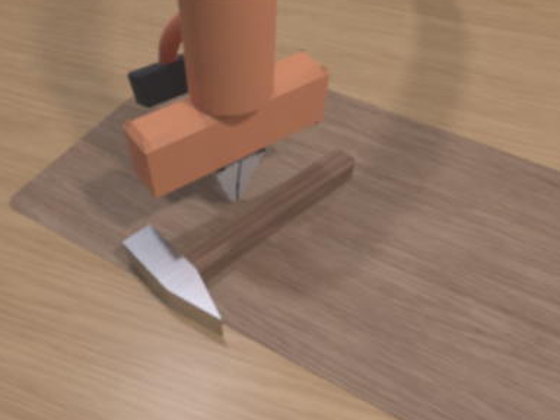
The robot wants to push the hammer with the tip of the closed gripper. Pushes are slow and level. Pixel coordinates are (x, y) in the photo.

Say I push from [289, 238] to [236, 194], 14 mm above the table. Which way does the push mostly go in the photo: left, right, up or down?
left

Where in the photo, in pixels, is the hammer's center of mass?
[182, 268]

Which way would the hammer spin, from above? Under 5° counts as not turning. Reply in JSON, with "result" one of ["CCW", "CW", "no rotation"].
{"result": "CCW"}
